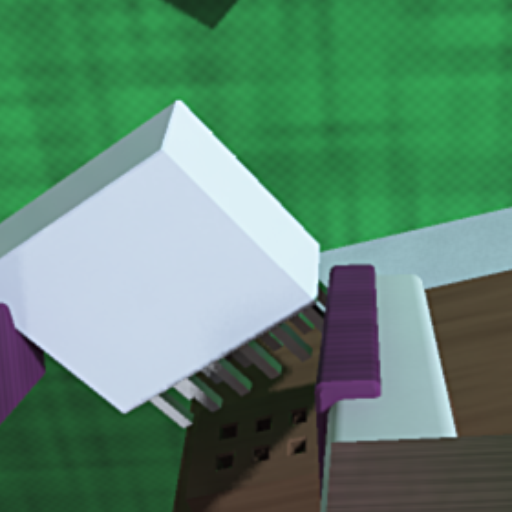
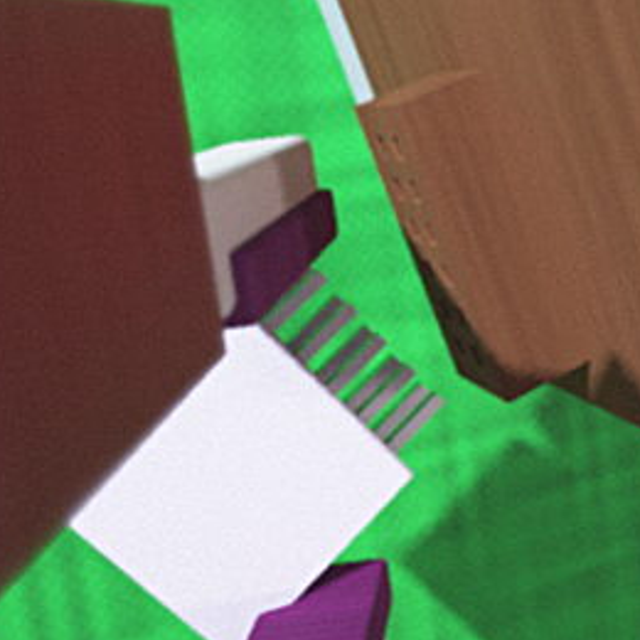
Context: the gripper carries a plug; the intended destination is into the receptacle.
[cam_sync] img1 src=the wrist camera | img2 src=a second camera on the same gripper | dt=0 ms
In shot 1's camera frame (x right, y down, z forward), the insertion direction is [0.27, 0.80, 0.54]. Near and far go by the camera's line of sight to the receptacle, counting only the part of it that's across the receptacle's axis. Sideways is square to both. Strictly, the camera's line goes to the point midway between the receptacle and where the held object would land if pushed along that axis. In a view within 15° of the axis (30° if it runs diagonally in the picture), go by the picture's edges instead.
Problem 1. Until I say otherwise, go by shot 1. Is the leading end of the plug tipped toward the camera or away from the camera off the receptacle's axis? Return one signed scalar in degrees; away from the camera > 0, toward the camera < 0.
-9
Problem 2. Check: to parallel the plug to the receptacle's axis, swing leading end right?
no
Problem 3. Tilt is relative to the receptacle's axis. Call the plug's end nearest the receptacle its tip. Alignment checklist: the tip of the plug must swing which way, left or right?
left
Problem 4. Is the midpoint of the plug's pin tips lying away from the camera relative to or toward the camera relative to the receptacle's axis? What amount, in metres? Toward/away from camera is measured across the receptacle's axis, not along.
away, 0.0051 m
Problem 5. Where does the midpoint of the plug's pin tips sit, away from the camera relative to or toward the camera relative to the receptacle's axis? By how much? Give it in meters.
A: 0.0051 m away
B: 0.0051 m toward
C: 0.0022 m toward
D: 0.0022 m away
A
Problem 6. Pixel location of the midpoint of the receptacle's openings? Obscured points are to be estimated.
(315, 426)
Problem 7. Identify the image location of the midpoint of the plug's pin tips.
(263, 366)
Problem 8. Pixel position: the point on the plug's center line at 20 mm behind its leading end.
(160, 273)
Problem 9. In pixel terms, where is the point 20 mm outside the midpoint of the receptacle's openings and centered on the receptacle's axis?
(266, 322)
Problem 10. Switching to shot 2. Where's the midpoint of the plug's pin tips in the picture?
(360, 317)
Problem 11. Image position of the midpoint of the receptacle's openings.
(429, 252)
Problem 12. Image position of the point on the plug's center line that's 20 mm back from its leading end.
(229, 447)
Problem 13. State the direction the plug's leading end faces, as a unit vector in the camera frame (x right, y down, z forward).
[0.68, -0.69, 0.24]
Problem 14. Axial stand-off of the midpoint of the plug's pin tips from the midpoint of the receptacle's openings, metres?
0.0093 m
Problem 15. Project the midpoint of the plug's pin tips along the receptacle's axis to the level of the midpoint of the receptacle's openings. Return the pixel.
(431, 283)
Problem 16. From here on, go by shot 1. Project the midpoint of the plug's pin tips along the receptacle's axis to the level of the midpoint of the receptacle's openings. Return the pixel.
(285, 412)
